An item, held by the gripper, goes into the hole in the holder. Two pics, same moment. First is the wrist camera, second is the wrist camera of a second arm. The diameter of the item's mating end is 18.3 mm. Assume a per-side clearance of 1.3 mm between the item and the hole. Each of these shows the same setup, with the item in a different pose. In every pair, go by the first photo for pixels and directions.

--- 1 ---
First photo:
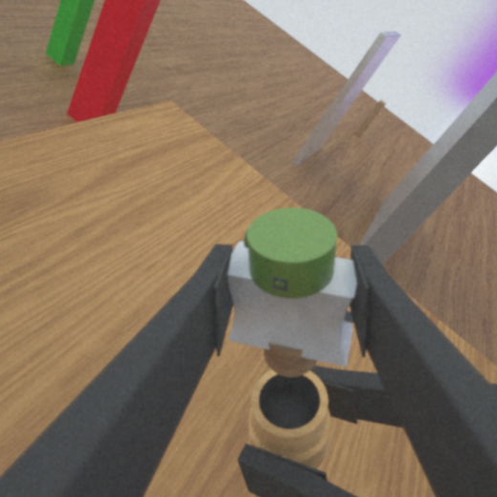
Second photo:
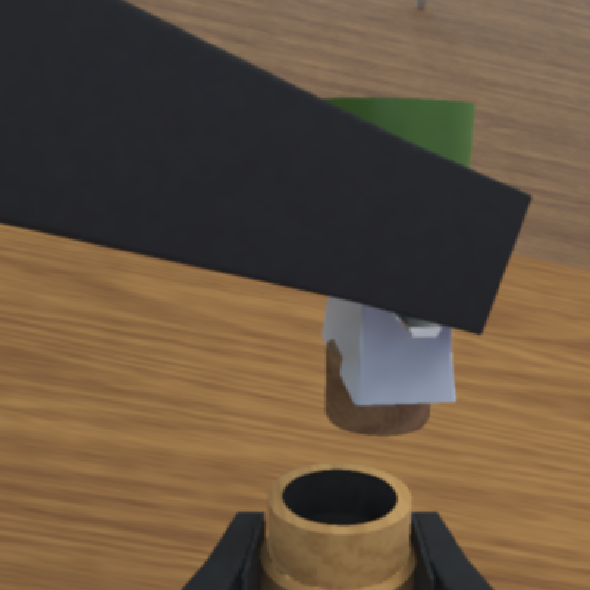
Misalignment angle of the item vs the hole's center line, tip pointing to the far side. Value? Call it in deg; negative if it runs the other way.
0
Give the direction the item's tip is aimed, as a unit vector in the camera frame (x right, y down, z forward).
[0.00, 0.86, 0.51]

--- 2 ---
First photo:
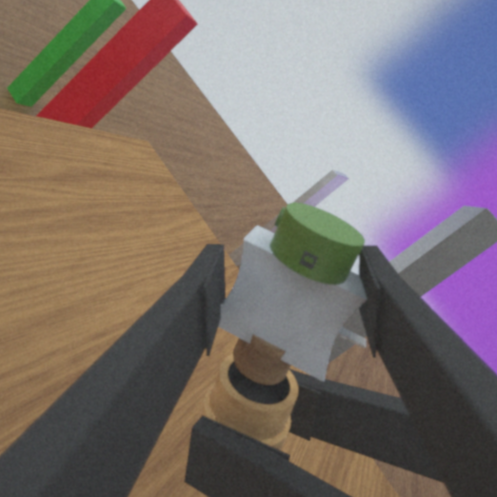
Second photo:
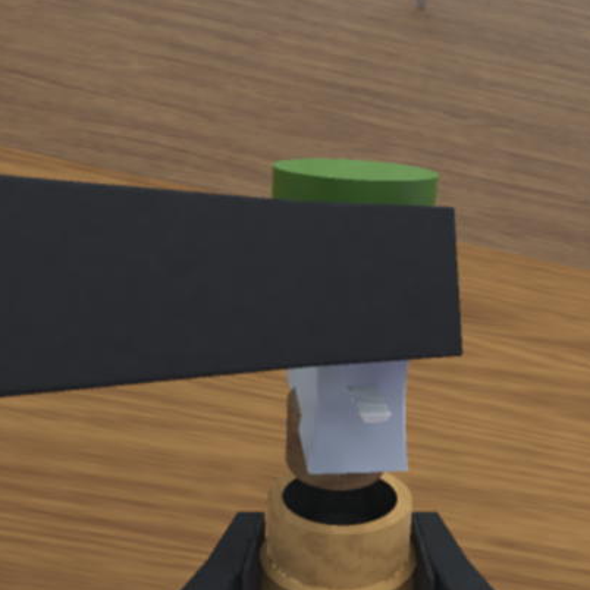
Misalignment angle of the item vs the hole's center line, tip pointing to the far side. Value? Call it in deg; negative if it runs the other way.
-1
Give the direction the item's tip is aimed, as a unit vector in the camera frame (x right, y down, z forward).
[-0.40, 0.89, 0.23]

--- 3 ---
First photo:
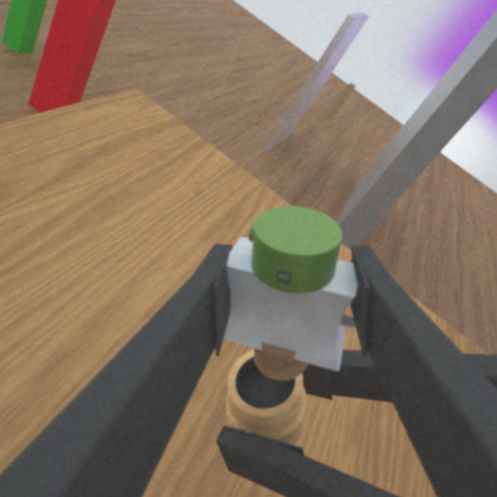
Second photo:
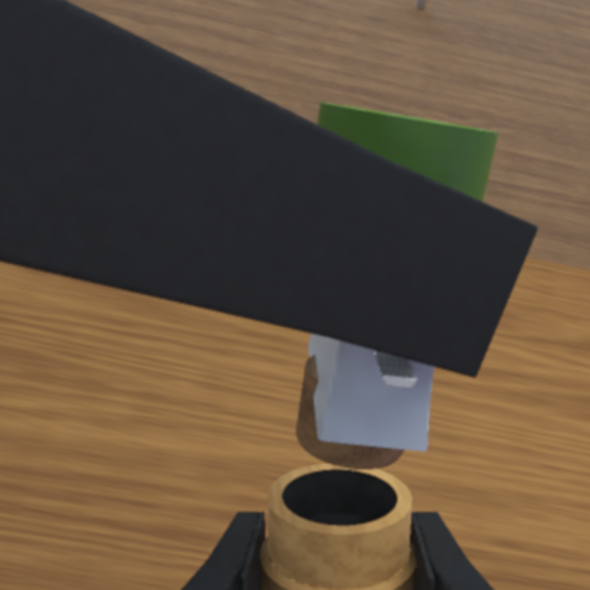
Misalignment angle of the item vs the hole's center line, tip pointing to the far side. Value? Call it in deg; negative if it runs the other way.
-6
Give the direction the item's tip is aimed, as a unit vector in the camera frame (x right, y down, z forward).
[-0.10, 0.89, 0.45]

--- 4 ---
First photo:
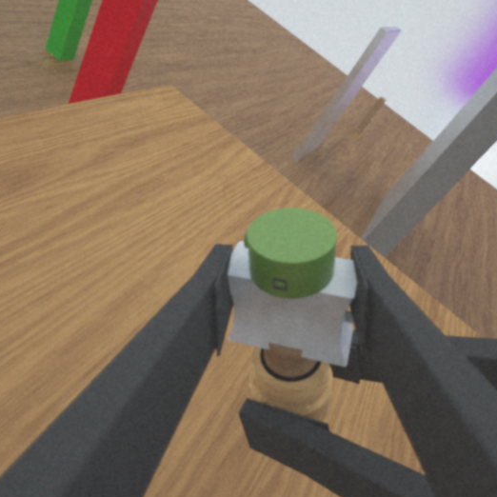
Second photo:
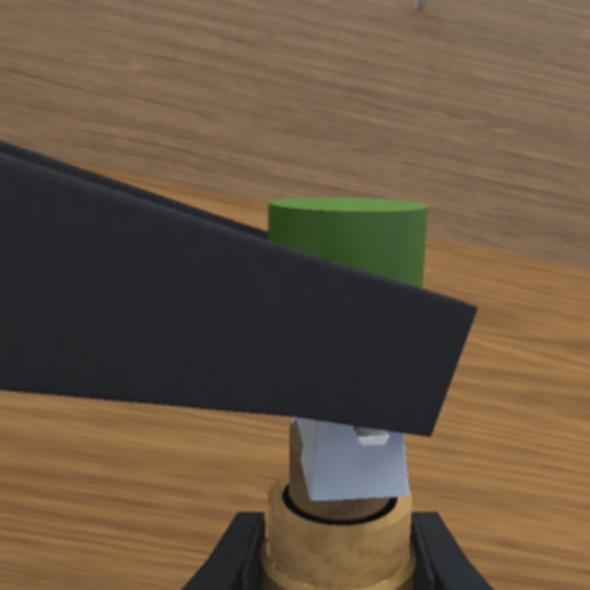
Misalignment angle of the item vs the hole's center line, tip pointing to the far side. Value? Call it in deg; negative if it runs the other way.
0
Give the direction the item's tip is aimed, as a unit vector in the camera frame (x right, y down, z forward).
[0.00, 0.86, 0.51]

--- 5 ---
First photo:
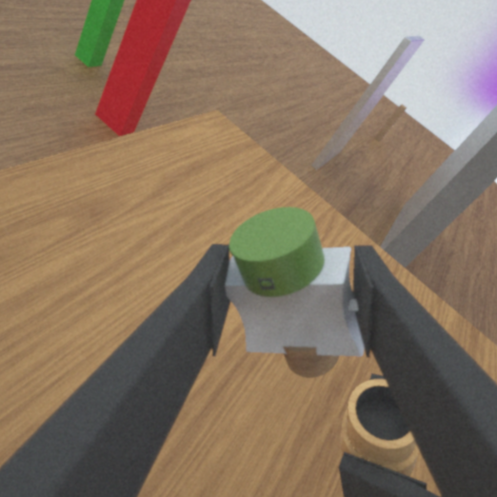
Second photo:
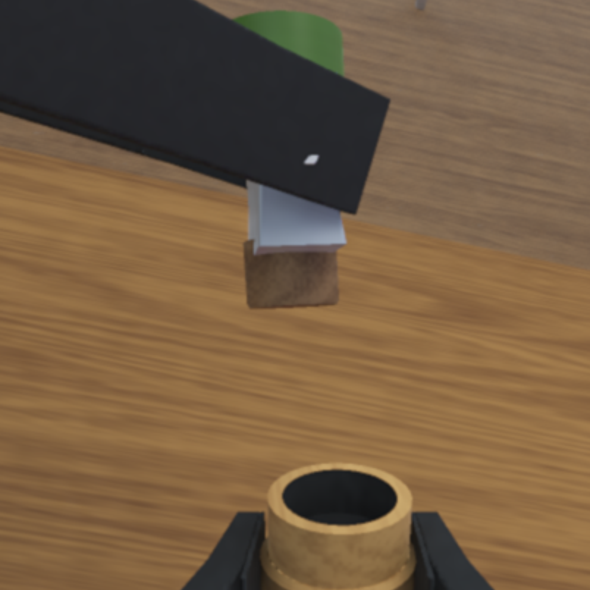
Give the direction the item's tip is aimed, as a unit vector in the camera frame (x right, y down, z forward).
[0.25, 0.85, 0.46]
